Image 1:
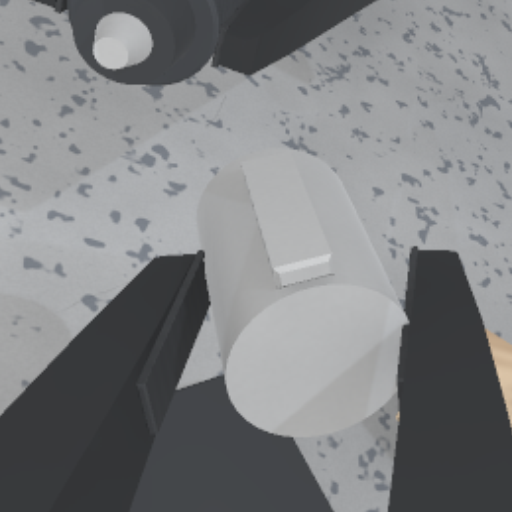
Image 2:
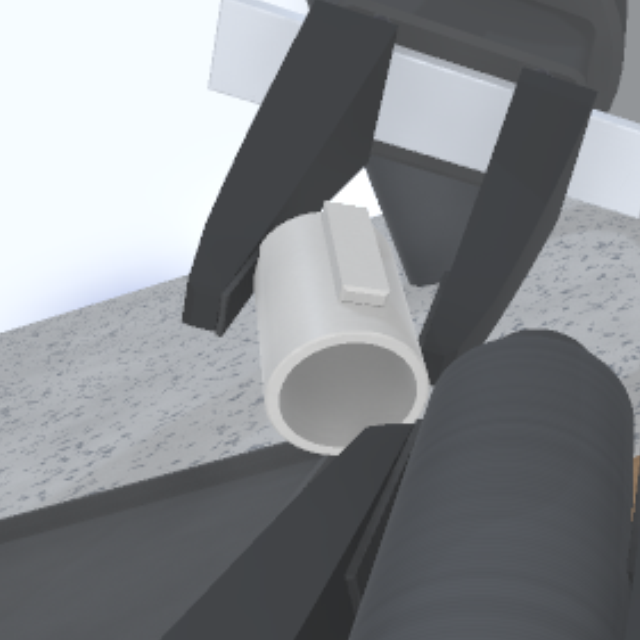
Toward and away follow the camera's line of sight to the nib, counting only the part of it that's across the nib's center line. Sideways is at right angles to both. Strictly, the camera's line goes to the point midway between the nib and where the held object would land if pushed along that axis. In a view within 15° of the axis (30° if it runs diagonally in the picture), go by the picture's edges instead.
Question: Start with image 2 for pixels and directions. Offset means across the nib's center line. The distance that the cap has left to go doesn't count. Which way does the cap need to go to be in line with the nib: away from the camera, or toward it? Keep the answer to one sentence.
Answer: It needs to go toward the camera.
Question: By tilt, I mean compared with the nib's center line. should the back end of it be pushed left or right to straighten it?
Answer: right
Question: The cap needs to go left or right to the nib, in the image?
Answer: Right
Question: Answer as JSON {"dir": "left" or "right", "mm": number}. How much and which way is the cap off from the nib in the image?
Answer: {"dir": "left", "mm": 19.6}
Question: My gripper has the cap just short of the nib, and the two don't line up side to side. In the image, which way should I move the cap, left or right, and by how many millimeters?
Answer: Right, 19.6 mm
